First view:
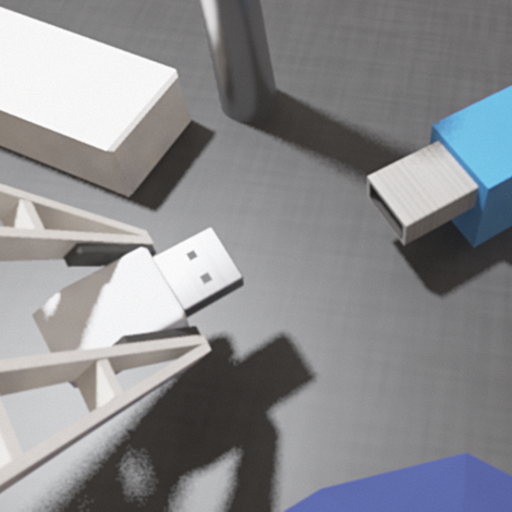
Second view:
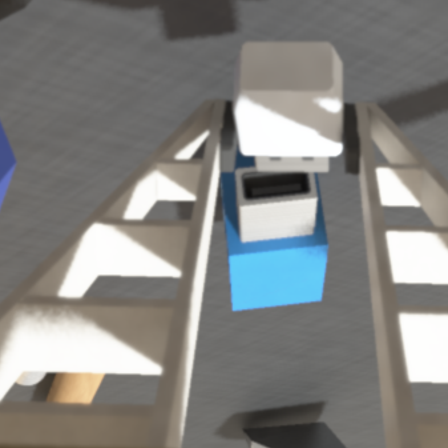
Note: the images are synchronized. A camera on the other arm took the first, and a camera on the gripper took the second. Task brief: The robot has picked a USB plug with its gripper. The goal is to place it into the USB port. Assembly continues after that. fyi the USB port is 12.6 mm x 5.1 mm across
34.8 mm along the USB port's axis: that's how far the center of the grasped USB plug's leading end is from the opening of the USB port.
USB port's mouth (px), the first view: (385, 210)
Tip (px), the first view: (228, 256)
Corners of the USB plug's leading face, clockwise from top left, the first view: (211, 226), (243, 276), (244, 285), (213, 236)
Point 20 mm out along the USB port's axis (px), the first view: (304, 253)
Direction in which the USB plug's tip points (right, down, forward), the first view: [0.80, -0.45, 0.39]
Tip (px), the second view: (292, 159)
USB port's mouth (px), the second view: (276, 183)
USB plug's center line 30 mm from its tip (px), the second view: (287, 75)
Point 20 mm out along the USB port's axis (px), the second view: (277, 139)
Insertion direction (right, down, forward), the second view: [-0.01, 0.56, 0.83]
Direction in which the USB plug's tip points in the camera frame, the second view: [0.04, 0.54, 0.84]
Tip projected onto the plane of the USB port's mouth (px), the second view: (288, 236)
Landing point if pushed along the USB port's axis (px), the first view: (384, 177)
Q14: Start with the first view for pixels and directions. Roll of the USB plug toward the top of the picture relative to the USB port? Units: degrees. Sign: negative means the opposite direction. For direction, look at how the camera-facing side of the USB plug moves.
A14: -8
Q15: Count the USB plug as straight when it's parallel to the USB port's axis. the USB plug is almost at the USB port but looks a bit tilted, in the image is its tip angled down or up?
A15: its tip is angled up.
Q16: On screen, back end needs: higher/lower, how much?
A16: Higher, 2°
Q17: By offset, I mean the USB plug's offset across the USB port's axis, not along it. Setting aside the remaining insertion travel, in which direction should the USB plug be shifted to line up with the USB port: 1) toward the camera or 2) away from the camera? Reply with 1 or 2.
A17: 2
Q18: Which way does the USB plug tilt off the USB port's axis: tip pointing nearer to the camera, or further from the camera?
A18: Further
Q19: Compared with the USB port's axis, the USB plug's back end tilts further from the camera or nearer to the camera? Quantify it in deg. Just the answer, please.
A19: Nearer, 2 degrees
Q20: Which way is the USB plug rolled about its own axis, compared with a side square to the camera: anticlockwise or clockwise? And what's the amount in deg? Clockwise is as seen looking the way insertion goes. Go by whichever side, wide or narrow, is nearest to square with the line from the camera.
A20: Anticlockwise, 22 degrees
